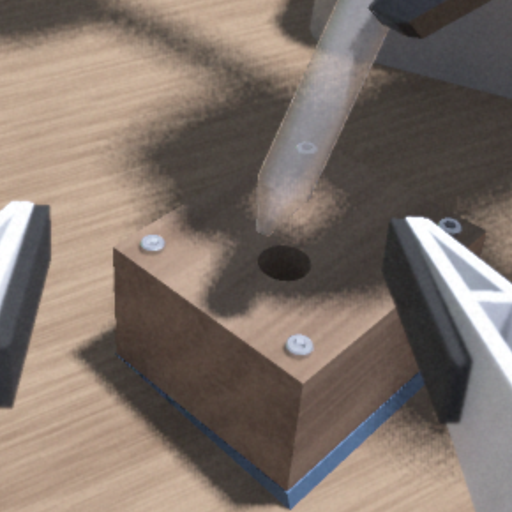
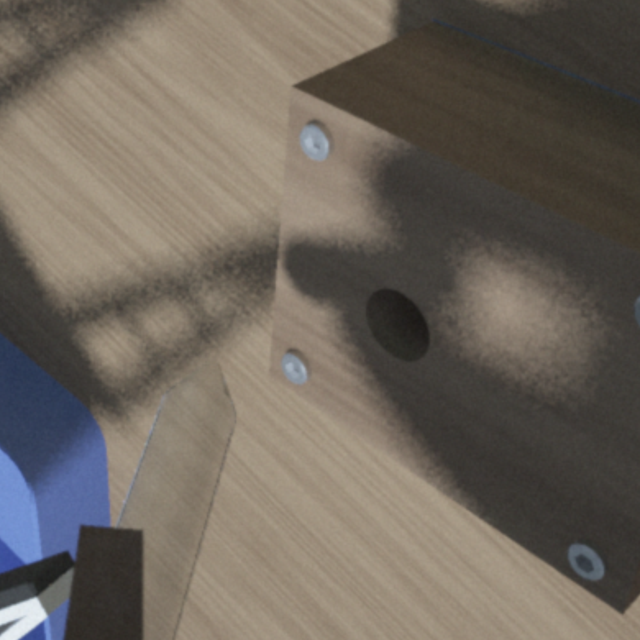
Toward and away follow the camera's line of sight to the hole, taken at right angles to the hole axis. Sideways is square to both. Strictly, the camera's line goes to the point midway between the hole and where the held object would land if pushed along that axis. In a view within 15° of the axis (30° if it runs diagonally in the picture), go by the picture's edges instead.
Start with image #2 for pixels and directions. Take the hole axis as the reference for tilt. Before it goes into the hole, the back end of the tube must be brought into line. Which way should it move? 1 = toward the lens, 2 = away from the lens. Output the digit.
2
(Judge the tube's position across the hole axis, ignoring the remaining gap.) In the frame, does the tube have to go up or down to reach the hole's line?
It has to go down in the frame.
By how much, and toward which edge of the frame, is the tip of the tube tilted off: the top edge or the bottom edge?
26° toward the top edge
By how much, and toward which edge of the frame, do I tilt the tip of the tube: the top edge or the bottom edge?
26° toward the bottom edge
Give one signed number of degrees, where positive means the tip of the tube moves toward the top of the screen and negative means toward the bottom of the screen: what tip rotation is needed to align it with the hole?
-26
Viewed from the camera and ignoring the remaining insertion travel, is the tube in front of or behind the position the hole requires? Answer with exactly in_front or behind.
behind
